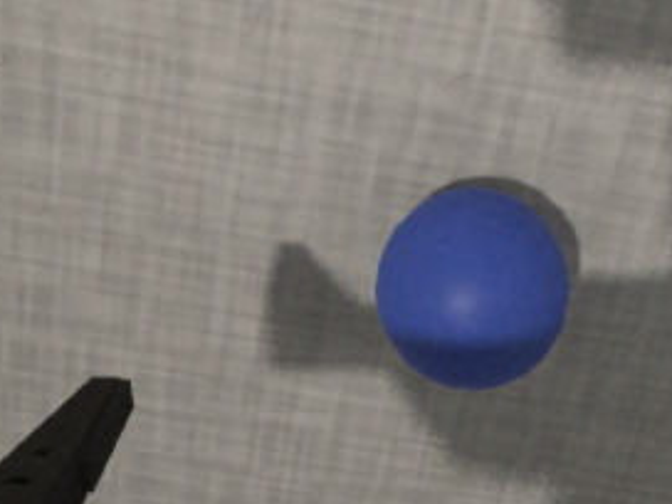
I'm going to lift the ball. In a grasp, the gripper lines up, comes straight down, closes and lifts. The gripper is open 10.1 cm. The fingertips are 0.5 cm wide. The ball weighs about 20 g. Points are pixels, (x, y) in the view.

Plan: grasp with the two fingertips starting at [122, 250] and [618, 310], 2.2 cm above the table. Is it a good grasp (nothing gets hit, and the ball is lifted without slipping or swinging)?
Yes
